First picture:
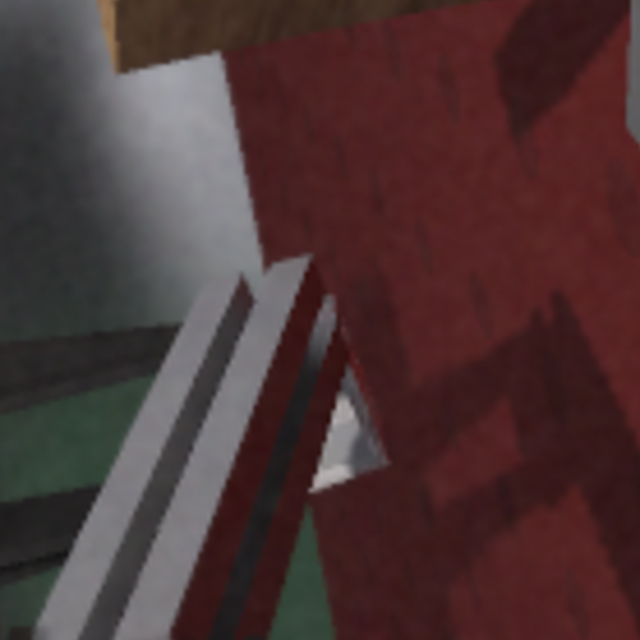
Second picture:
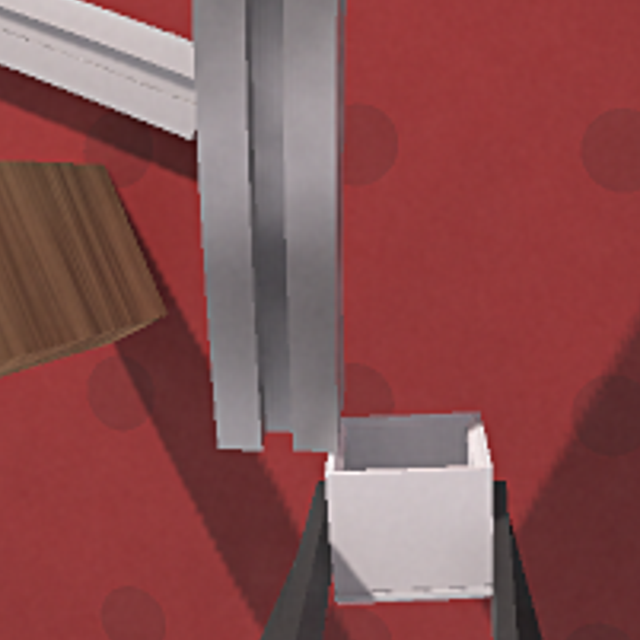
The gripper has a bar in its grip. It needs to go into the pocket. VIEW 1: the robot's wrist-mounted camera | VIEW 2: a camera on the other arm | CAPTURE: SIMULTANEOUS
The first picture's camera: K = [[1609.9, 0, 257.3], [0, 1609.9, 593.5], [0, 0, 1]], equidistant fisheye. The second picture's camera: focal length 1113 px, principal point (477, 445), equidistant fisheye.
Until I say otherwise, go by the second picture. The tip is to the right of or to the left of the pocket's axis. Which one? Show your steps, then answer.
Tip at (283, 418), pocket at (407, 441)
Gap along the axis ≈ 3.3 mm
Pushed straight in, it lands at (285, 436)
Its miss has a component of 121.8 px to the left
Scale that way ≈ 5.83 px/mm
Offset = 121.8 / 5.83 = 20.9 mm
Final answer: Left
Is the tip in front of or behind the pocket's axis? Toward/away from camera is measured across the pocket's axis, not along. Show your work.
The second picture: tip at (283, 418), pocket at (407, 441)
The first picture: tip at (277, 319), pocket at (295, 426)
Let g be the gap along the axis, d the offset away from the second picture's camera, and s the offset to the right in the second picture
s ≈ -20.9 mm
In the second picture it looks 4.9 mm out along the axis: 0.93 g + 0.36 d + 0.02 s = 4.9
In the first picture it looks -2.1 mm across the axis (right is positive): 0.93 d + 0.37 s = -2.1
Solving: g = 3.4 mm, d = 6.1 mm
Final answer: Behind
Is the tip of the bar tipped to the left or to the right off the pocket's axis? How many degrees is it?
Left, 2°
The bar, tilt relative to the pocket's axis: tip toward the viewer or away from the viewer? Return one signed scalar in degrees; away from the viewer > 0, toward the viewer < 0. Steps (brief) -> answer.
If it were straight, the bar would be seen about 70° from end-on
It's seen about 58° from end-on
Its back end leans 70 - 58 = 12° toward the viewer, so its tip points away from the viewer
Final answer: 12
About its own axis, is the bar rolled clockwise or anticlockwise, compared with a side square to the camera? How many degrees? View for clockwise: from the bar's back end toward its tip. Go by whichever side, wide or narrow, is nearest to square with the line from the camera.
Clockwise, 7°
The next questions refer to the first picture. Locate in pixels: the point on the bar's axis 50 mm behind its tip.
(218, 469)
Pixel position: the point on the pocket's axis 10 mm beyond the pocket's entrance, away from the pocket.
(296, 448)
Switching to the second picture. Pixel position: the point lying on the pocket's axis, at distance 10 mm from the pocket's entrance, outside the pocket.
(405, 385)
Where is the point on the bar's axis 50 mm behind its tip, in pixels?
(274, 140)
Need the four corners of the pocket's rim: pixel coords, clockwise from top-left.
(346, 422), (466, 417), (475, 462), (341, 468)
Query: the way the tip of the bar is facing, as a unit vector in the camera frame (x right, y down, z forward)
[-0.05, 0.83, 0.55]
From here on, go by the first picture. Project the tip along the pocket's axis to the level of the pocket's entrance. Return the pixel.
(277, 312)
